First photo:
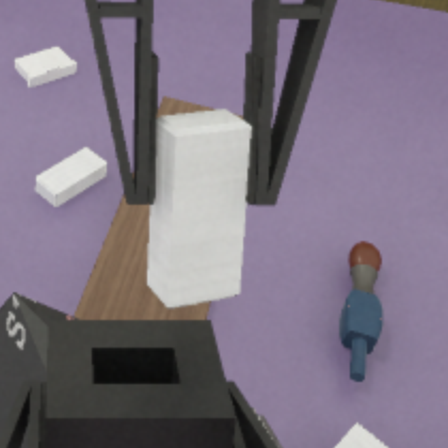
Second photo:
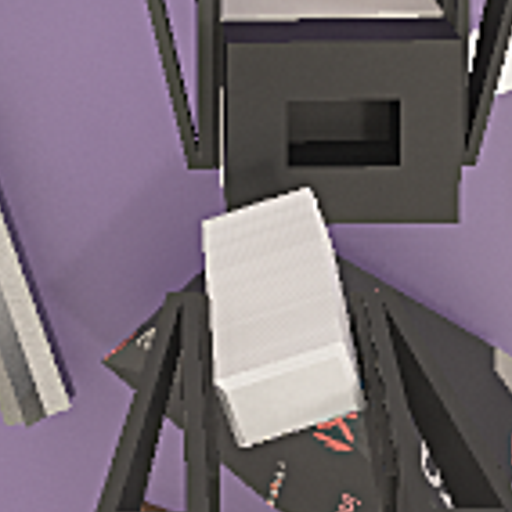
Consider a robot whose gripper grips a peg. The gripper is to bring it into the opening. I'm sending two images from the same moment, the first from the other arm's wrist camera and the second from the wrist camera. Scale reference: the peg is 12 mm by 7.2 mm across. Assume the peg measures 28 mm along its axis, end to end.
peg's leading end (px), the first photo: (192, 293)
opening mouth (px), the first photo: (134, 365)
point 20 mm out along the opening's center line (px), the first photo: (139, 250)
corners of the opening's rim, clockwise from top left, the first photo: (91, 347), (173, 347), (180, 383), (93, 383)
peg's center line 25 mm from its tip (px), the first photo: (201, 140)
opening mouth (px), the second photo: (344, 133)
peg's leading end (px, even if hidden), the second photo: (266, 229)
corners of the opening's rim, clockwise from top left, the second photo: (287, 100), (401, 99), (400, 166), (287, 167)
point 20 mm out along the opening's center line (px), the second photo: (372, 210)
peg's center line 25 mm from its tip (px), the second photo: (288, 376)
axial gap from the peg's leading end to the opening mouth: 7 mm
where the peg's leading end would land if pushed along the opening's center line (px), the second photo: (261, 200)
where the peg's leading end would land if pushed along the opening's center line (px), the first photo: (189, 331)

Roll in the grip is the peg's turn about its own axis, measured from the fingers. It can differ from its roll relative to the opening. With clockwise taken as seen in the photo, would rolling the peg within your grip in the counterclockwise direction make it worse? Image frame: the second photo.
Yes

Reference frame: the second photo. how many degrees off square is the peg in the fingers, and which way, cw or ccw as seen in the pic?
19° ccw

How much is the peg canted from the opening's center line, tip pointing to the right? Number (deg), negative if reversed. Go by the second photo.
+2

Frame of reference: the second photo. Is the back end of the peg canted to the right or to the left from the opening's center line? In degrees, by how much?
left, 2°

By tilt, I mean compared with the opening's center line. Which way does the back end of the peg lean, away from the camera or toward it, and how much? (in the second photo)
Away from the camera, 5 degrees.

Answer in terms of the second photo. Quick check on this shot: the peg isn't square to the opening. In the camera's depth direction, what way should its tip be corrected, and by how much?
Away from the camera, 5°

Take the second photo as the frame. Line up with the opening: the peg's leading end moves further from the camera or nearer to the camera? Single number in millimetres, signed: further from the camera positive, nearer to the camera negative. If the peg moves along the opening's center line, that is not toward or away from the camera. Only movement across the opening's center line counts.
-5

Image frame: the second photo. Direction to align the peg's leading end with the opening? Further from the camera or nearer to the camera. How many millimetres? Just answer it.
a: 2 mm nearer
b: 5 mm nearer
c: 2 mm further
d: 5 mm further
b

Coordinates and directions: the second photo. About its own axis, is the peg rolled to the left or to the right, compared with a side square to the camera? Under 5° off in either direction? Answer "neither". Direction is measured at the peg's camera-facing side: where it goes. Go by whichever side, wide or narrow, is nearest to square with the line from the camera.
left

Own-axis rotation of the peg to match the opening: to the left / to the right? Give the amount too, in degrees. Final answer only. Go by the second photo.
right, 19°

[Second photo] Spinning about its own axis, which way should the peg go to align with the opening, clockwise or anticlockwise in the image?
It should go clockwise.

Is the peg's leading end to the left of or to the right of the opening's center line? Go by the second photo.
left

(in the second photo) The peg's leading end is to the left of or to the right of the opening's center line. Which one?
left

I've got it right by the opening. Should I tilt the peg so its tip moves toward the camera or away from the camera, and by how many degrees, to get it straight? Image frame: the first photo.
Tip away from the camera, 6°

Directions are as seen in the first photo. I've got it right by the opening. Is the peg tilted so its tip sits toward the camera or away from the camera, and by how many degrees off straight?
Tip toward the camera, 6°
